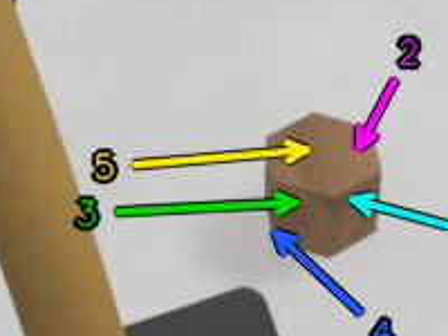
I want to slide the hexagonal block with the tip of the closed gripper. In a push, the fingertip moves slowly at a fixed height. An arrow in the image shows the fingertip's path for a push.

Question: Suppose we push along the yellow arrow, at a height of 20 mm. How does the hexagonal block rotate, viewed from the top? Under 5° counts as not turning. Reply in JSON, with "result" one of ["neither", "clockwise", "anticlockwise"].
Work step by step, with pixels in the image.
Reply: The push goes from (134, 164) to (305, 150).
In the image, it goes mostly right.
The center of mass is at (321, 184). Projected to the push's height, it's at (322, 168).
The push's line passes above the center of mass.
Pushing right, above the center of mass, turns it clockwise.
Answer: {"result": "clockwise"}
